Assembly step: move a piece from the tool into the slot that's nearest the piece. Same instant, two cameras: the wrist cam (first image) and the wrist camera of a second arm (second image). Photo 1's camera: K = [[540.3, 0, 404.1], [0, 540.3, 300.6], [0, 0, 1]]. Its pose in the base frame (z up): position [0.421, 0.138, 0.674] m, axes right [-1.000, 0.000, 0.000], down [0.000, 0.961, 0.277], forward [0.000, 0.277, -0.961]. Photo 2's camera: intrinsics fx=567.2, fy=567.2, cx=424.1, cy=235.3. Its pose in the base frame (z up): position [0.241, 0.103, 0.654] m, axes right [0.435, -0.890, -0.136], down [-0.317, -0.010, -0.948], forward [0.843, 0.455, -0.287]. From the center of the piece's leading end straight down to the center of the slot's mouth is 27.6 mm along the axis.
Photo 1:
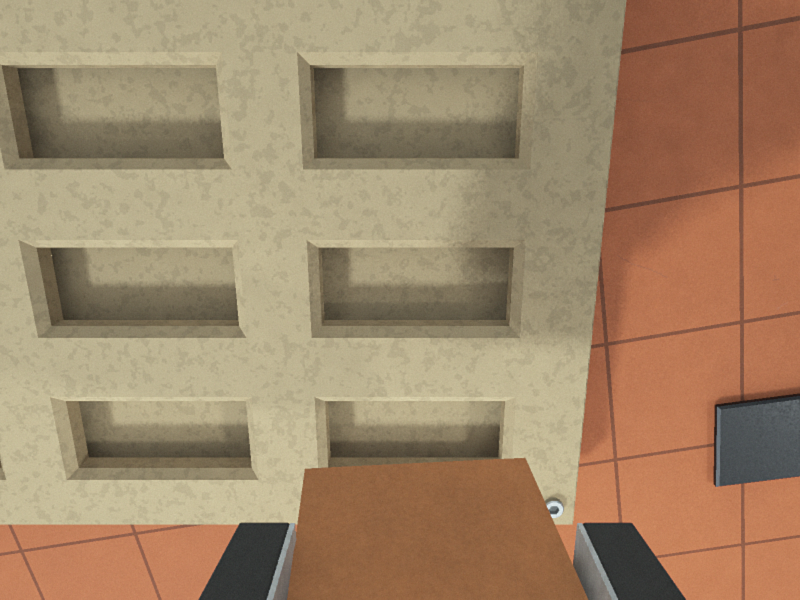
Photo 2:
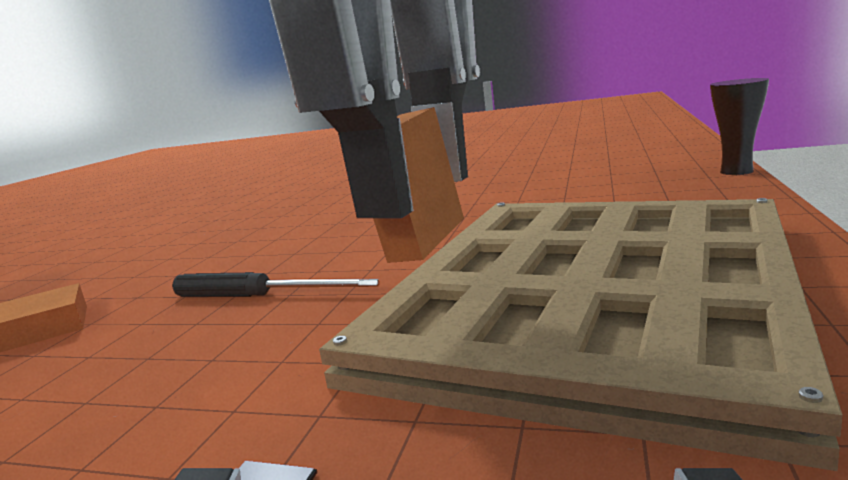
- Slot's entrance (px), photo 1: (415, 439)
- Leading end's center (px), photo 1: (416, 495)
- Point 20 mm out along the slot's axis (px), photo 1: (417, 493)
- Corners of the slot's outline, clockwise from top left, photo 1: (323, 405), (506, 405), (502, 472), (326, 472)
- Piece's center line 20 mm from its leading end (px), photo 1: (430, 594)
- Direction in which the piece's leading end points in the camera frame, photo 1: [-0.08, -0.38, 0.92]
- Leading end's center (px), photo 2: (427, 239)
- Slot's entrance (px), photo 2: (425, 306)
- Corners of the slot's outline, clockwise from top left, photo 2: (380, 328), (428, 284), (466, 287), (422, 333)
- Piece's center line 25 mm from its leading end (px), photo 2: (409, 175)
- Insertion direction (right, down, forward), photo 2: [0.14, 0.95, 0.29]
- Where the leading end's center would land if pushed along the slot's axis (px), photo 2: (437, 307)
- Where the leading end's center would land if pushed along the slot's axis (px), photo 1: (413, 420)

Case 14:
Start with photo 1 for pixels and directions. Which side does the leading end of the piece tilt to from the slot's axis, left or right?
Left

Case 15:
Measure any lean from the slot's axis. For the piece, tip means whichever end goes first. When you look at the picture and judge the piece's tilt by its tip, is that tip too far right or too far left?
The tip is too far left.

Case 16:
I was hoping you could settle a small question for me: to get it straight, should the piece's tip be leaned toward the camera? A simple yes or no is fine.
No

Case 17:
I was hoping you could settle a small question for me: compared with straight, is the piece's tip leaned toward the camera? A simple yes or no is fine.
Yes

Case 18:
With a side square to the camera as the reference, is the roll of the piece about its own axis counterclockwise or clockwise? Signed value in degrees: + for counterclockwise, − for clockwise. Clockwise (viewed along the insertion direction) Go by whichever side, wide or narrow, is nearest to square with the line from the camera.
-7

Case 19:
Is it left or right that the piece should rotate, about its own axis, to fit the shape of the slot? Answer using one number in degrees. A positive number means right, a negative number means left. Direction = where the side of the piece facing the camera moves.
0

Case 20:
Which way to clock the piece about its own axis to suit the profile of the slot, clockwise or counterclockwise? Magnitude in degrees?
0°

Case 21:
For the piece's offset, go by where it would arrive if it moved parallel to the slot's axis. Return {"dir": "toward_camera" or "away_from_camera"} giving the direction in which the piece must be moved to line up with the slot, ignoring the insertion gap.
{"dir": "away_from_camera"}

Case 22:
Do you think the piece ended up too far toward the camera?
Yes

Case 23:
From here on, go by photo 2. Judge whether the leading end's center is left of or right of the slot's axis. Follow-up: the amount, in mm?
Right, 5 mm

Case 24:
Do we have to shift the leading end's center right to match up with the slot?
No

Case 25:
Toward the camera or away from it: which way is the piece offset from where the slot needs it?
Toward
